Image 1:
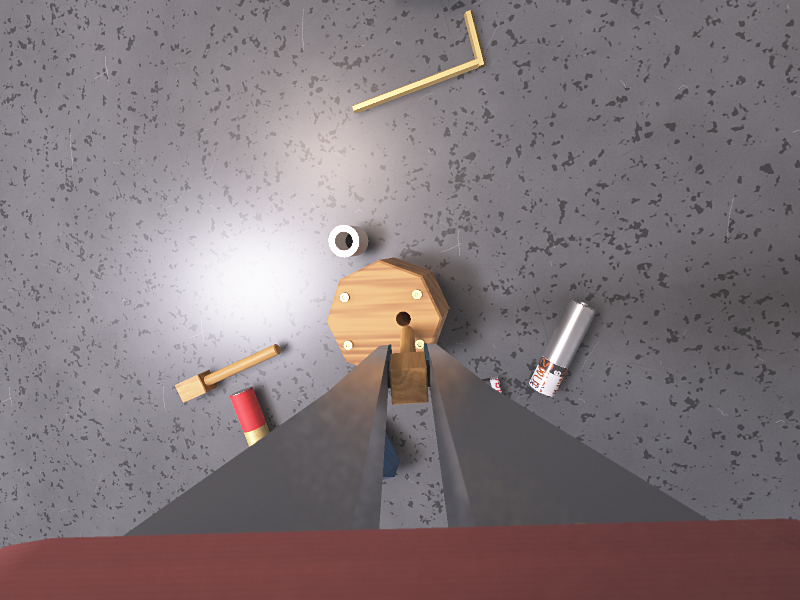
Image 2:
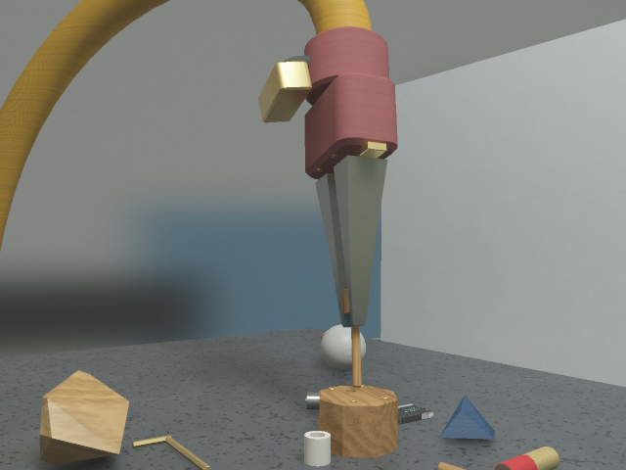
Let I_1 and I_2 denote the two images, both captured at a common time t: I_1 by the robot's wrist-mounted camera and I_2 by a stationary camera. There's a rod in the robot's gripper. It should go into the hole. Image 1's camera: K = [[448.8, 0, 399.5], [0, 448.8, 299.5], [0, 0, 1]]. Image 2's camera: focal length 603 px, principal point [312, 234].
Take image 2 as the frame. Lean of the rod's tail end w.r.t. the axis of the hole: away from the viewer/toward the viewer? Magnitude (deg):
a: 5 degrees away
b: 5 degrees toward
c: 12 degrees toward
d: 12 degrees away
d

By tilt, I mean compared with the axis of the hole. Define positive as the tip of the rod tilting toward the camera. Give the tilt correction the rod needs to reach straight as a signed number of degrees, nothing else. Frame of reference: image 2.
-12

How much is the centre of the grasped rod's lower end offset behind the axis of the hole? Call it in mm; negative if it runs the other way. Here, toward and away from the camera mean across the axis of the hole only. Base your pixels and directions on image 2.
4.5

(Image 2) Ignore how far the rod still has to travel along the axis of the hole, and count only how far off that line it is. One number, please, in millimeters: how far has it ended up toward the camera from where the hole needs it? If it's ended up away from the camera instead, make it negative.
-4.5 mm
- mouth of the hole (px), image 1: [403, 318]
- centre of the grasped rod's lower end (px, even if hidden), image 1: [407, 331]
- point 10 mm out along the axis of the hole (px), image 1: [399, 322]
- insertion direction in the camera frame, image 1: [0.21, -0.13, 0.97]
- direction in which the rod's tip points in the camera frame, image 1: [0.01, -0.18, 0.98]
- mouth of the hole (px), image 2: [350, 390]
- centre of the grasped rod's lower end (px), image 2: [357, 386]
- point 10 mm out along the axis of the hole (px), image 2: [350, 377]
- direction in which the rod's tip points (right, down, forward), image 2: [0.01, 0.97, -0.22]
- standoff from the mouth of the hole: 2.2 mm
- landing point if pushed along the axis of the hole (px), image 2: [357, 389]
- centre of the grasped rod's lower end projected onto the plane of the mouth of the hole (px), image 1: [408, 331]

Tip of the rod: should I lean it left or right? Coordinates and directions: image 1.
Right.
